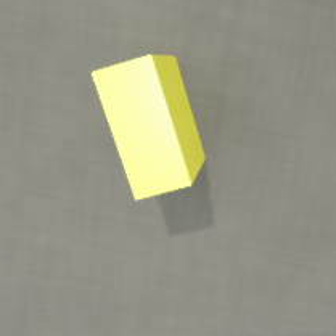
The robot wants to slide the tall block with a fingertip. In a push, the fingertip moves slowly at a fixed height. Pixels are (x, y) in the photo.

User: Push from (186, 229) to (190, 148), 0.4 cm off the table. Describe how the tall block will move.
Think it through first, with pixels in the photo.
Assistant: In the photo, it goes mostly up.
The center of mass is at (157, 121). Projected to the push's height, it's at (166, 115).
The push's line passes right of the center of mass.
Pushing up, right of the center of mass, turns it counterclockwise.
Answer: It slides, and turns counterclockwise by about 10° (seen from above).
